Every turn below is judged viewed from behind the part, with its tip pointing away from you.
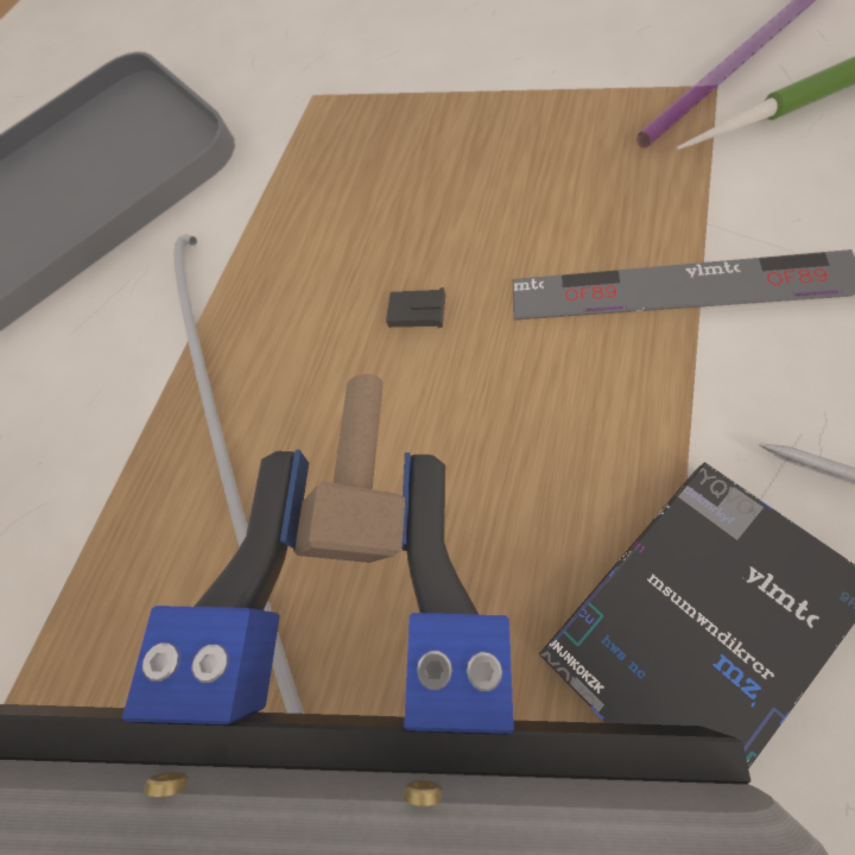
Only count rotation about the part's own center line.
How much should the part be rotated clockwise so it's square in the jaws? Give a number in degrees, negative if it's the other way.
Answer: -25
